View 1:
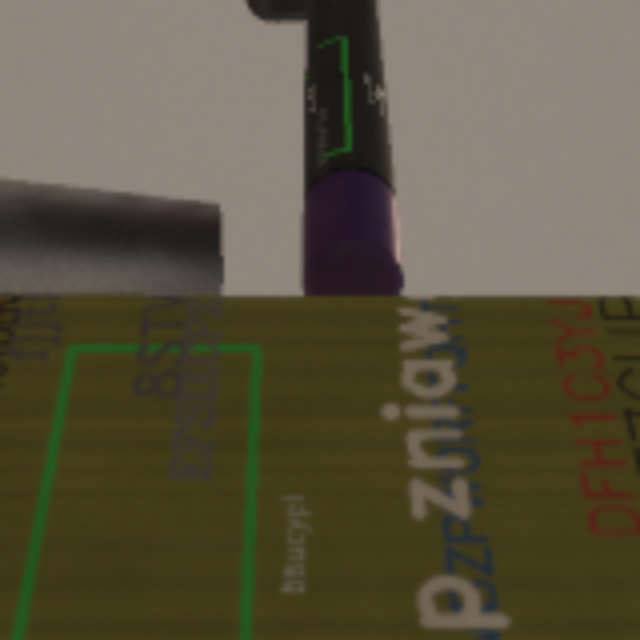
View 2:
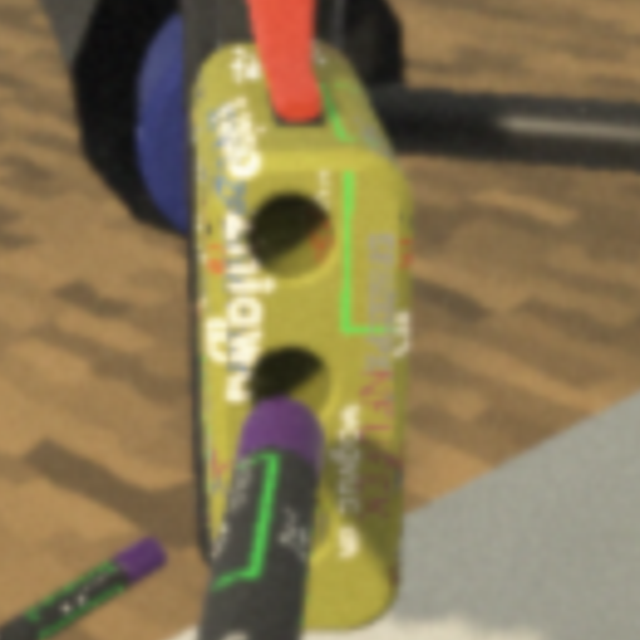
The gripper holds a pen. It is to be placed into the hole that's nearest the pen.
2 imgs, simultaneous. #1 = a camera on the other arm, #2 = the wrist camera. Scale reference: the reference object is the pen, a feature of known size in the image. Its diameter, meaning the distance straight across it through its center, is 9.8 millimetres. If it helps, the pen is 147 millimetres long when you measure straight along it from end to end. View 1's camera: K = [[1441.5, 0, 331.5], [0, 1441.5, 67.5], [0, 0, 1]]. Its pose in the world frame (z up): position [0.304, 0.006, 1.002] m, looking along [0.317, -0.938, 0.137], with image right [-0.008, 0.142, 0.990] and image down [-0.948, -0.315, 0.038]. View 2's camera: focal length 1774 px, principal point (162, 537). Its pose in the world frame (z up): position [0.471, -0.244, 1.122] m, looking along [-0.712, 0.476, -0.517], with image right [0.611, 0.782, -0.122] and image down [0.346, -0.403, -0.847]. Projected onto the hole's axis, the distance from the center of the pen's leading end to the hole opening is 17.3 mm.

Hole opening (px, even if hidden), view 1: (342, 410)
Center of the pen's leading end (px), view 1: (353, 288)
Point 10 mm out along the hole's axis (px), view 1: (340, 326)
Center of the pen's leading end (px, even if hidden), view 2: (283, 433)
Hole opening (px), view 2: (290, 388)
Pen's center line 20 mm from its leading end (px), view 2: (271, 506)
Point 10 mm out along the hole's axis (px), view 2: (296, 419)
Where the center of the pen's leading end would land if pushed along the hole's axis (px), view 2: (273, 379)
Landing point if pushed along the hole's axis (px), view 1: (358, 427)
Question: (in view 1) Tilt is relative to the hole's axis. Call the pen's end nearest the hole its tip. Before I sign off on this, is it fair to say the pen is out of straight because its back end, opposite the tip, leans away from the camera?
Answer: Yes
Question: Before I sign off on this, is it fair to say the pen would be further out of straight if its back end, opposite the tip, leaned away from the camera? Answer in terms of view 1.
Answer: Yes
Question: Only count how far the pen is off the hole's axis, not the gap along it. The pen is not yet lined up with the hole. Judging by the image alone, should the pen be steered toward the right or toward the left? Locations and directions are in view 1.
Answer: Toward the left
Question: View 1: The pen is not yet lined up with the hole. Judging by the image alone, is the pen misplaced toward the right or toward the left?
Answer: Toward the right
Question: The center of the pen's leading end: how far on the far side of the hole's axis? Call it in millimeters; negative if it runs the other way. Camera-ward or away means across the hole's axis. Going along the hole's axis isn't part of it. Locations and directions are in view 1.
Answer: 2.2
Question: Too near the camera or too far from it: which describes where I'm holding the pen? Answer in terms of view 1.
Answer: Too far from it.
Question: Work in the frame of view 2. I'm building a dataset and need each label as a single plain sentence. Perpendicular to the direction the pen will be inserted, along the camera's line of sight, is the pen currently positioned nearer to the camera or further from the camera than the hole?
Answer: It is positioned nearer to the camera.
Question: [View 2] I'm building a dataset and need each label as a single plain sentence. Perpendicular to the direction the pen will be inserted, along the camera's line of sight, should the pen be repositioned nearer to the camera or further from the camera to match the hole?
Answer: It should be repositioned further from the camera.
